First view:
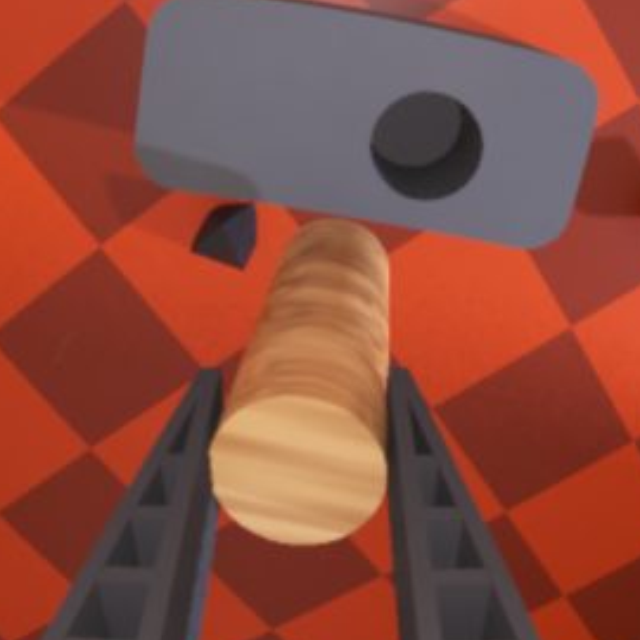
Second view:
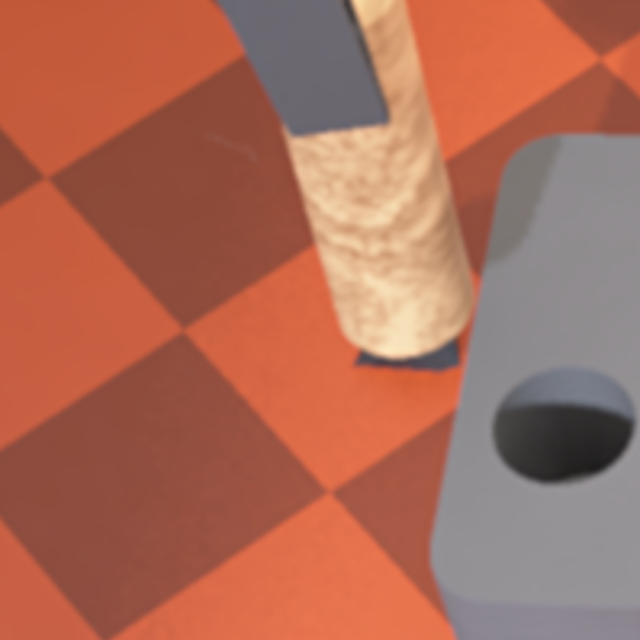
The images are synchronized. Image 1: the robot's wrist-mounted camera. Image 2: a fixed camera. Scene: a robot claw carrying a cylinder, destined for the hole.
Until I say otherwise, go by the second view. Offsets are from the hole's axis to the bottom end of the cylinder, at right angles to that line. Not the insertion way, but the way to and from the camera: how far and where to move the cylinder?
25.8 mm closer to the camera
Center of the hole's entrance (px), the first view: (427, 146)
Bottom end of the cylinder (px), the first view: (333, 271)
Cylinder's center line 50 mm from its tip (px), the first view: (314, 374)
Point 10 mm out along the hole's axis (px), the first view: (432, 156)
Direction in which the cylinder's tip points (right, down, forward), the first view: [0.07, -0.49, 0.87]
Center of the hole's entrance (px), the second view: (564, 425)
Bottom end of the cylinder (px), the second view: (406, 303)
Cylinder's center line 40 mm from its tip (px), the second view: (366, 152)
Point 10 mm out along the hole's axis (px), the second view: (555, 393)
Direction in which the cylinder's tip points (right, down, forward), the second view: [0.07, 0.60, 0.80]
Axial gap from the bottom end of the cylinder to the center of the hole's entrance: 12.7 mm
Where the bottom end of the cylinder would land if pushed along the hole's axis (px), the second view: (418, 344)
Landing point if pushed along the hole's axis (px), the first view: (333, 252)
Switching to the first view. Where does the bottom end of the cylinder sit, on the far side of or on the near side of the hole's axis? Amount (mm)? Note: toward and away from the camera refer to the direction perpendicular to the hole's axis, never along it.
Far side, 21.0 mm
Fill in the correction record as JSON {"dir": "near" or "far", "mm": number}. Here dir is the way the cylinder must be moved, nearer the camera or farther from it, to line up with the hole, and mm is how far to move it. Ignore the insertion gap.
{"dir": "near", "mm": 21.0}
